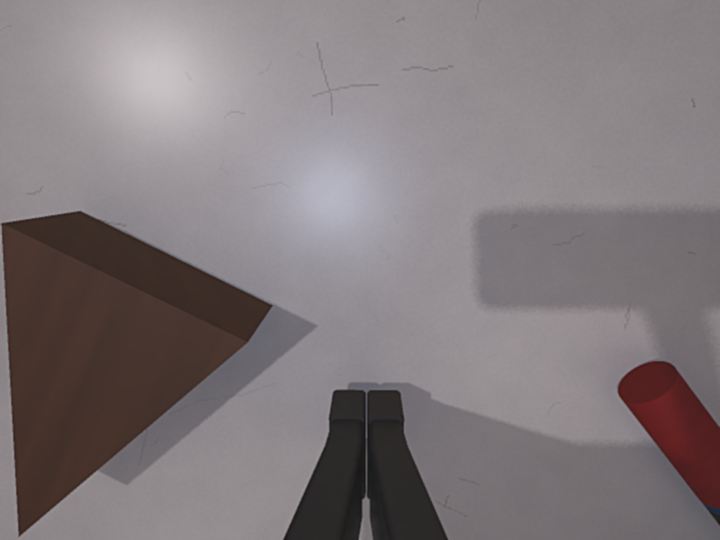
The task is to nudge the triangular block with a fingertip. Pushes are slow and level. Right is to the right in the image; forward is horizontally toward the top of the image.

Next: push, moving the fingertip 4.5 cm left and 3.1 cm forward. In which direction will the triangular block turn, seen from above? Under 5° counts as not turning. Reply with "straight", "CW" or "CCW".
CCW
